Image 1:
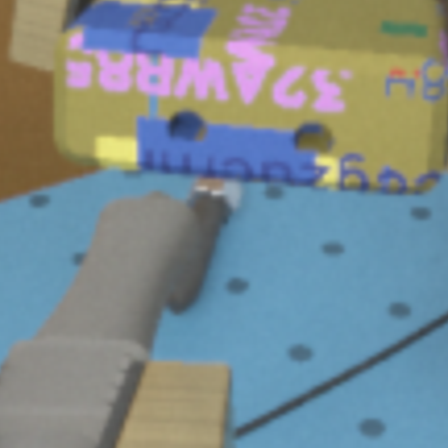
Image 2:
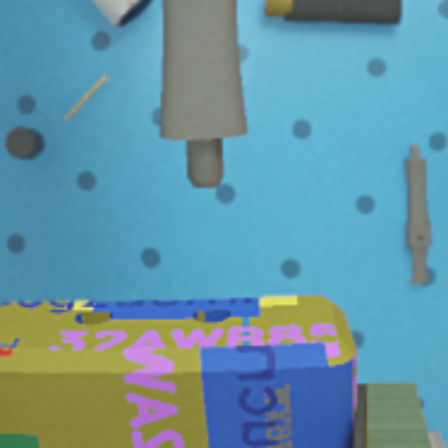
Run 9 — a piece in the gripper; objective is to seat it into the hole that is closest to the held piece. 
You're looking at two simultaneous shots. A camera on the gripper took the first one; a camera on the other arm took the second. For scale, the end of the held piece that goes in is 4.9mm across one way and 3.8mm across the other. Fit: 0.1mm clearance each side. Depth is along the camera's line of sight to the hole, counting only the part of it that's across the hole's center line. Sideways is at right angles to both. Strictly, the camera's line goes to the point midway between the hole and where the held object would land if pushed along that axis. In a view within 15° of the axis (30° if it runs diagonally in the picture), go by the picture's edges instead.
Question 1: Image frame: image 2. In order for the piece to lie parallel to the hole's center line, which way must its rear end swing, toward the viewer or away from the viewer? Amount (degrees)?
0 deg

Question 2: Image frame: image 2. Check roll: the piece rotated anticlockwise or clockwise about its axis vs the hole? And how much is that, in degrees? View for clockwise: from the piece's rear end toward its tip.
Can't tell exactly from this view: somewhere between 1 deg clockwise and 26 deg anticlockwise. I'd look again from closer, or from another side.

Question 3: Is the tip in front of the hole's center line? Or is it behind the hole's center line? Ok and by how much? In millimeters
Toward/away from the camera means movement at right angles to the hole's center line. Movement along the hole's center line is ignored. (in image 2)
Behind, 4 mm

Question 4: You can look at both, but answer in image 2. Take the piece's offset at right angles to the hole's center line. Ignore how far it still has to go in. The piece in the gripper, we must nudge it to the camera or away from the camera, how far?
To the camera, 4 mm.

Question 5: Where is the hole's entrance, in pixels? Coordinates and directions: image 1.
(187, 129)

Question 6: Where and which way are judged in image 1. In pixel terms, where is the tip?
(160, 206)

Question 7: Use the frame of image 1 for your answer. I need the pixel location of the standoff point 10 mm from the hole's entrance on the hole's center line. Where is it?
(173, 156)

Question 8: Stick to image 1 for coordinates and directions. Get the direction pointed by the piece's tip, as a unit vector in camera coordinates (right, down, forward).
[0.01, -0.20, 0.98]

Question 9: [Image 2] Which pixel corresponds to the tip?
(206, 185)

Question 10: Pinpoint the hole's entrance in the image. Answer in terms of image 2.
(211, 314)

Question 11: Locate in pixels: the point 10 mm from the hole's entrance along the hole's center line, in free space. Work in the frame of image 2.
(207, 245)

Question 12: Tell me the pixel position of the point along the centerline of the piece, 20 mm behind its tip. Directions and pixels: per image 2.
(200, 34)

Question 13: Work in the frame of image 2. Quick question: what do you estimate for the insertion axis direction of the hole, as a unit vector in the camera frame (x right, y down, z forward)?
[-0.01, 0.98, 0.20]

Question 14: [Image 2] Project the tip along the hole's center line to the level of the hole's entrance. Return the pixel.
(213, 303)

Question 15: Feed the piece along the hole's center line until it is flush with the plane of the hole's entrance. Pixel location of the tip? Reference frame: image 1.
(185, 154)
